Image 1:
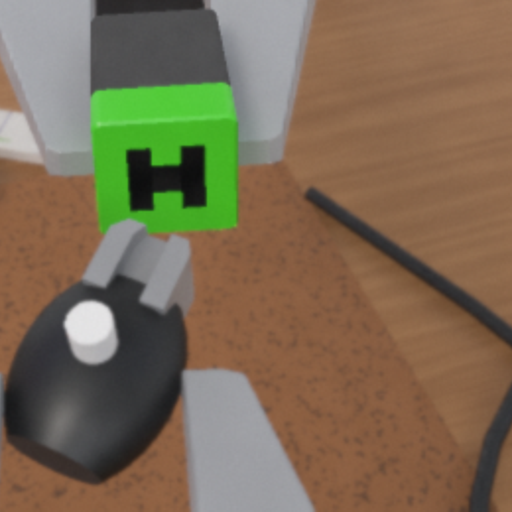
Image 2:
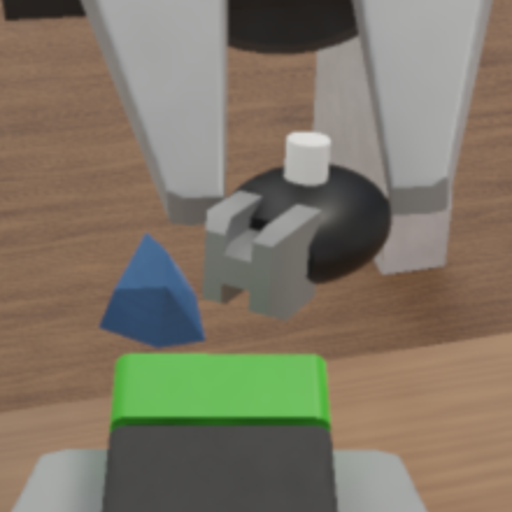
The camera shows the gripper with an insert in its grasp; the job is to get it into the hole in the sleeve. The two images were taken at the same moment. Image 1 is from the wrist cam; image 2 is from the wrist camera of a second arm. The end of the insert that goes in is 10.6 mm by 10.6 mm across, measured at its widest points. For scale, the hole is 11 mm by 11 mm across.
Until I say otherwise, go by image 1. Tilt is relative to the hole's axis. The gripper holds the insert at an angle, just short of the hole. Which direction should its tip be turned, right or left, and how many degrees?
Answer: Left, 28 degrees
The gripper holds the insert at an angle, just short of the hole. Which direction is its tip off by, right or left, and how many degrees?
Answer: Right, 28 degrees
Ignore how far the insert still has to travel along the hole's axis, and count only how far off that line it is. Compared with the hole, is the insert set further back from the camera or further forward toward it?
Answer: Further forward
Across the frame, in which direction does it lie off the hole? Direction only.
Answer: left
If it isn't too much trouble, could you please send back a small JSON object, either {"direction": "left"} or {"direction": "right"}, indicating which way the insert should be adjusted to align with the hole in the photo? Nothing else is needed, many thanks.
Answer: {"direction": "right"}
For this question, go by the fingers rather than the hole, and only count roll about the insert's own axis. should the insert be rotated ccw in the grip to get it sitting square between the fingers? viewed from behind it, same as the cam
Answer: no
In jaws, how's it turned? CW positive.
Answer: -7°
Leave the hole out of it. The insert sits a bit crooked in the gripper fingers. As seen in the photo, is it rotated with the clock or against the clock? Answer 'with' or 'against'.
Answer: against
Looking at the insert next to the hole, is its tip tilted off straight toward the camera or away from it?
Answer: Its tip is tilted off toward the camera.
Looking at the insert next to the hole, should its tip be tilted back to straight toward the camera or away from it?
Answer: Its tip should be tilted back away from the camera.
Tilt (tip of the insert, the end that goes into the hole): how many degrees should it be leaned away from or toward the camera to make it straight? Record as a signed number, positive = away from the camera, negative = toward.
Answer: 18°
